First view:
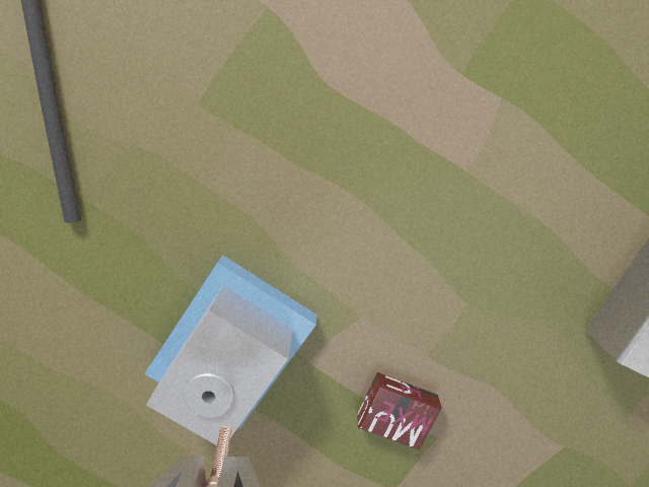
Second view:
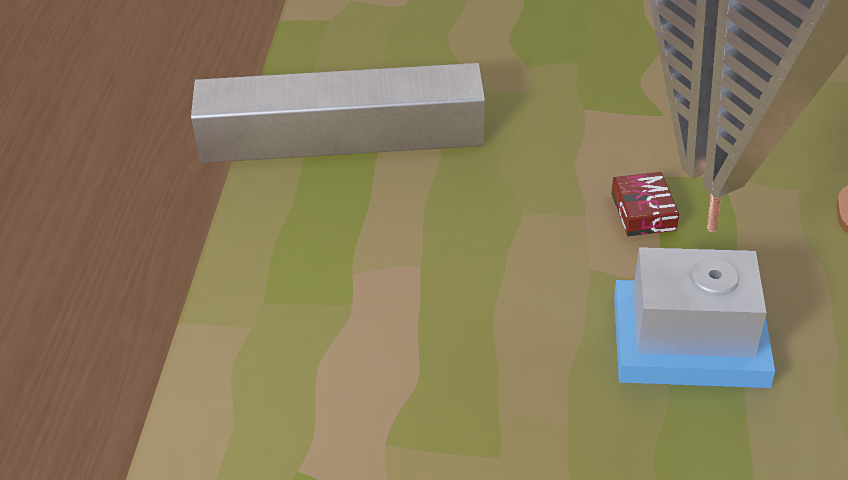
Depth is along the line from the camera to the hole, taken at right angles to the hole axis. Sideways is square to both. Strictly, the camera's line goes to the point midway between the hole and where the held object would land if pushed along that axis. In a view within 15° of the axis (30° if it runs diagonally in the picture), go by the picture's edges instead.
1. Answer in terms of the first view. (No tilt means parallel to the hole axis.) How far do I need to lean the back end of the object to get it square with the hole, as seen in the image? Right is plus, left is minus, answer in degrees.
-4.0°

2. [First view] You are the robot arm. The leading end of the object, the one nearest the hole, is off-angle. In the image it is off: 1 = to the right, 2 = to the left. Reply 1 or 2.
2

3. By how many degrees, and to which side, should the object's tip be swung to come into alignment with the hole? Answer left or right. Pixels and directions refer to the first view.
4.0 degrees, right

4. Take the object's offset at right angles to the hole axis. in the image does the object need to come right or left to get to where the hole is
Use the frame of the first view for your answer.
left
